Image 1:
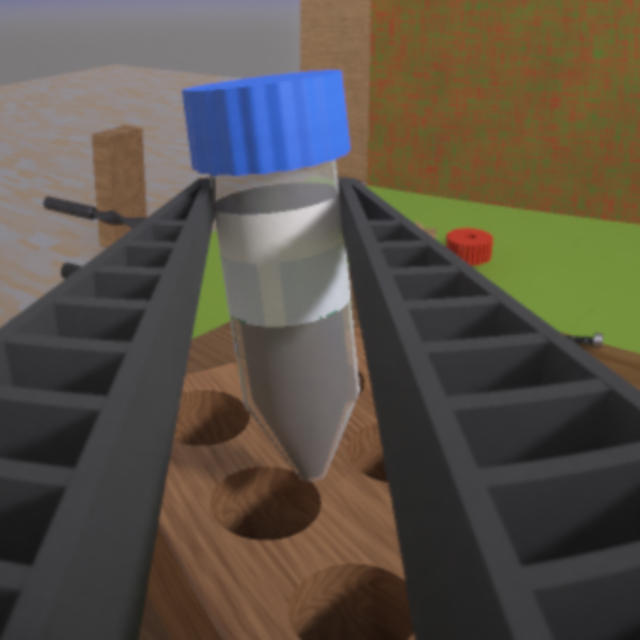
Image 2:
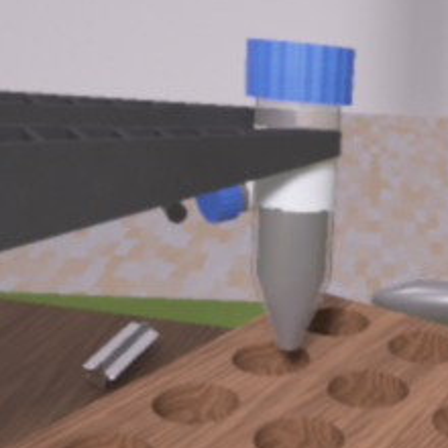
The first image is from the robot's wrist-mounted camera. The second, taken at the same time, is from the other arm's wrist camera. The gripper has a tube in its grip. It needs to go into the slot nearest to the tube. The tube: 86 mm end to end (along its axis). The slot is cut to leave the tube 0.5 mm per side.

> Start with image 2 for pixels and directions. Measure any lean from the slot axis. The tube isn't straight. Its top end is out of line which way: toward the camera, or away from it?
away

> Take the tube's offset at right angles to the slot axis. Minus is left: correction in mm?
-5.1 mm

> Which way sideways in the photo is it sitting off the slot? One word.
right

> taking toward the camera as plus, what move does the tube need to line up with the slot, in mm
-8.7 mm

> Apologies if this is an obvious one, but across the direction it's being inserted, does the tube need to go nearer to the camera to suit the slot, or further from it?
further

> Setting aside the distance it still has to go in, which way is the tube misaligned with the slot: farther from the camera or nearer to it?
Nearer

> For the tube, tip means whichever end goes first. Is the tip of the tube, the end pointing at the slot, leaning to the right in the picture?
No

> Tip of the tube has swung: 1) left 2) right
1

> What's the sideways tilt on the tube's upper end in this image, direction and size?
Right, 3°
